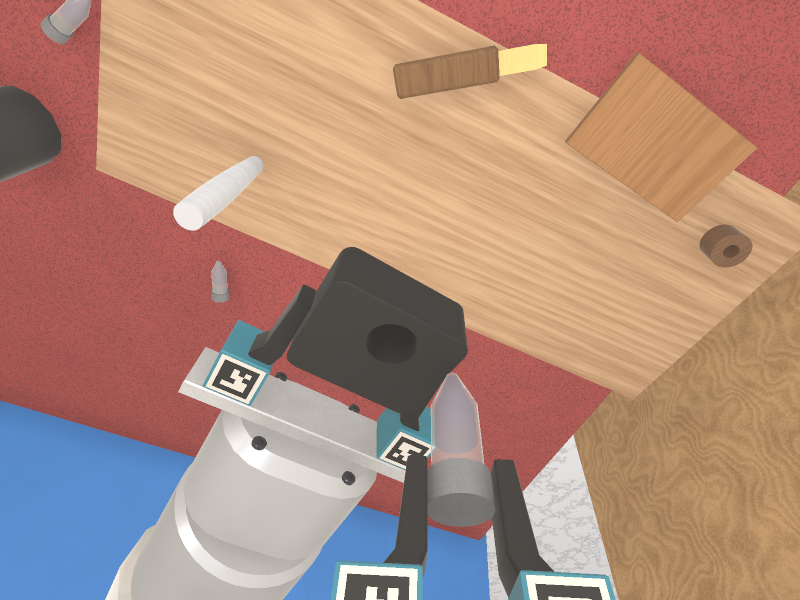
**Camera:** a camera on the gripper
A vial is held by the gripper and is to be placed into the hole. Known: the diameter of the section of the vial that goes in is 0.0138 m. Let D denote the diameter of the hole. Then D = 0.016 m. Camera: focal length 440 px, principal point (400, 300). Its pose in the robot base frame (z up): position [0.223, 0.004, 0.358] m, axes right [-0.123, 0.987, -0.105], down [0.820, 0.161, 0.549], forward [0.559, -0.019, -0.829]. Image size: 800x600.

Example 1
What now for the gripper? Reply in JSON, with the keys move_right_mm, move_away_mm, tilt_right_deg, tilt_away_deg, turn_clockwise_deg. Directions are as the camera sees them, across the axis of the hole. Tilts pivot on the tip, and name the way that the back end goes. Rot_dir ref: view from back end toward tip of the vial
{"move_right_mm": -18.9, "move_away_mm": -12.0, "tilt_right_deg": 0, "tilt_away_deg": -3, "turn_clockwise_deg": 0}
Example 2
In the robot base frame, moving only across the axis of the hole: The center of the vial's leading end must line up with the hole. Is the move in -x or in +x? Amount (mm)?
9.3 mm -x
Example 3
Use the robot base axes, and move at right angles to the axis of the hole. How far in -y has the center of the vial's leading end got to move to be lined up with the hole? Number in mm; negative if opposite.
+20.4
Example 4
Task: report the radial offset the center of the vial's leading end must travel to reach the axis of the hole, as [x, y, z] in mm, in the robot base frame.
[-9.3, -20.4, 1.4]
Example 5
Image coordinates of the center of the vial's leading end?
(452, 376)
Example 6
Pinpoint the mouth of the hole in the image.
(391, 344)
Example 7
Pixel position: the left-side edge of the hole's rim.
(365, 343)
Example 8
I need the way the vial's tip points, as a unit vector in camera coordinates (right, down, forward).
[0.05, -0.62, 0.78]
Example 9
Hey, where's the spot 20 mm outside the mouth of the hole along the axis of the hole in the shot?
(386, 393)
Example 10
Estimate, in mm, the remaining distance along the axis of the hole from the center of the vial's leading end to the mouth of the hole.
0.9 mm
